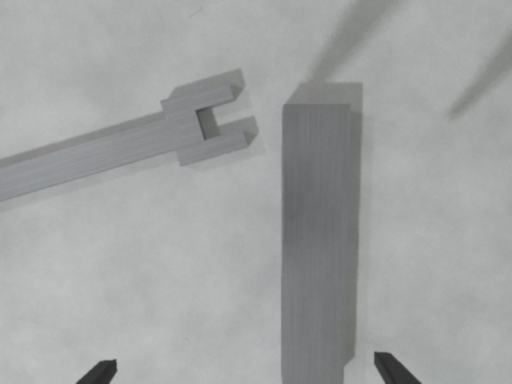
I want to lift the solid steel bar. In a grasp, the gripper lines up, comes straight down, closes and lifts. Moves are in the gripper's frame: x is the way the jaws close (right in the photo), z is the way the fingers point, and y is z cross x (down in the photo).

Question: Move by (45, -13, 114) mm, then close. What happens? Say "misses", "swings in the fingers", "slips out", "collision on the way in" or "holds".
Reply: holds

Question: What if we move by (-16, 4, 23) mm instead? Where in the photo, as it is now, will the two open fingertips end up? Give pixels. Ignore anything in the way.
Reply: (101, 343) and (321, 337)
